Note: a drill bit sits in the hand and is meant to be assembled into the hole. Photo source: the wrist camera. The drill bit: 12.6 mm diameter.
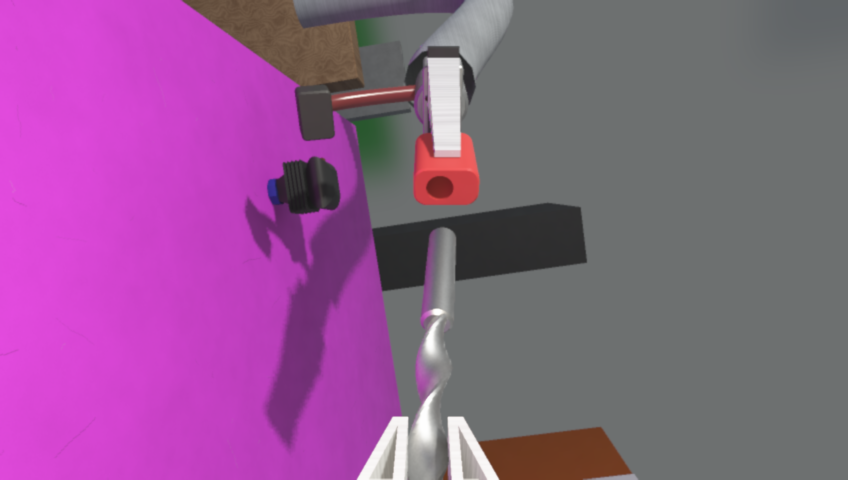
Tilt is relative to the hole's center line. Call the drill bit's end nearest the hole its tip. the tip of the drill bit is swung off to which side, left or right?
right
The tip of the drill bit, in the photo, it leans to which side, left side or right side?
right
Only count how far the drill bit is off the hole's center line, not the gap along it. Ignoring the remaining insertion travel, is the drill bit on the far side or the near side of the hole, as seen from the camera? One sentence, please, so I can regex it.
It is on the near side.
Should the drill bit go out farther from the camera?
Yes
